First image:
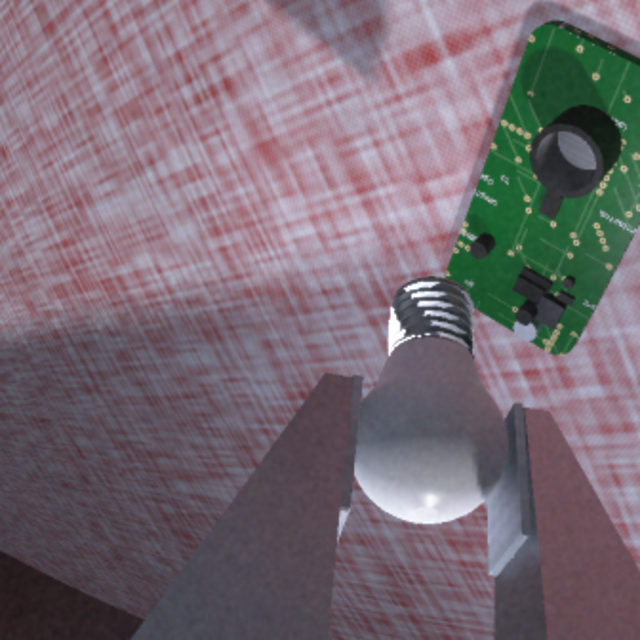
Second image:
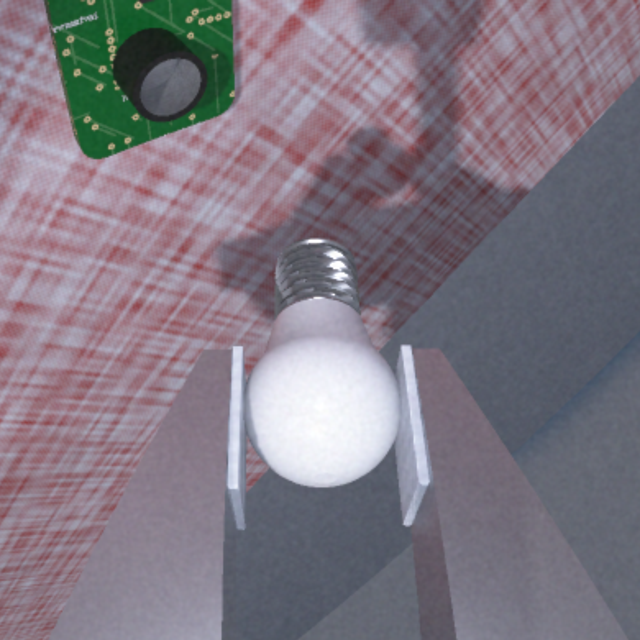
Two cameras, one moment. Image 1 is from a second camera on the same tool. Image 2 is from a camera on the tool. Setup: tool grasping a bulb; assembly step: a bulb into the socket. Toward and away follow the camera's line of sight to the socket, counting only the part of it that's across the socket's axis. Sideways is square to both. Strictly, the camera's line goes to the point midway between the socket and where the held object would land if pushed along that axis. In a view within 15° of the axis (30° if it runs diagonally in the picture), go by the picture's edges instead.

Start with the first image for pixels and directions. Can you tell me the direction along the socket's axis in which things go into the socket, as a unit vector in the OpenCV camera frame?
[0.51, -0.38, 0.77]
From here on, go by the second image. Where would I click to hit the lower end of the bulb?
[315, 264]
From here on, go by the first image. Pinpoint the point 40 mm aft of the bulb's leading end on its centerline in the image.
[426, 511]
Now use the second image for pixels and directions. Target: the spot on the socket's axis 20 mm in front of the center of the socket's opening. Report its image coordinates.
[207, 128]
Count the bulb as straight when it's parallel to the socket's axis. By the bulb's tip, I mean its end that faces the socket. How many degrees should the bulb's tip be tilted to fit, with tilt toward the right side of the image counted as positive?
-25.5°
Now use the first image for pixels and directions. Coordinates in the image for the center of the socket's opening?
[565, 161]
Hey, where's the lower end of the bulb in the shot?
[432, 303]
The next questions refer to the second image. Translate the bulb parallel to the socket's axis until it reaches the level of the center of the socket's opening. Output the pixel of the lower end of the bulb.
[165, 89]
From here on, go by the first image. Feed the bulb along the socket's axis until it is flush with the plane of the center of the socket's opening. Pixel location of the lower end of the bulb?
[570, 164]
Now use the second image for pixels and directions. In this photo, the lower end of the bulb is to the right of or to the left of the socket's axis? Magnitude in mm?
left, 1.2 mm
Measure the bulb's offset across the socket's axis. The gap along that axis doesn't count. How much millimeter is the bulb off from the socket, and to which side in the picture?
1.2 mm to the left
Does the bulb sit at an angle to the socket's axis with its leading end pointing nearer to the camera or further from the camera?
further
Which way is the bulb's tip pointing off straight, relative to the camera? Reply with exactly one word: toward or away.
away
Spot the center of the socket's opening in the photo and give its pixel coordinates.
[170, 87]
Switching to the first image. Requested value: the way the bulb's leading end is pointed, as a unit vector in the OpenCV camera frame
[0.03, -0.60, 0.80]
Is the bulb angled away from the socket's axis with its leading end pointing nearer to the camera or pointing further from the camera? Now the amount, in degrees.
further, 8.5°
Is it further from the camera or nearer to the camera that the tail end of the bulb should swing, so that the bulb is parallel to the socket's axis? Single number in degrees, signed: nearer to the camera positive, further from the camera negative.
-8.5
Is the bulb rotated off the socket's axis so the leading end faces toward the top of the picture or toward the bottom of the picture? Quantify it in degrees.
up, 29.5°
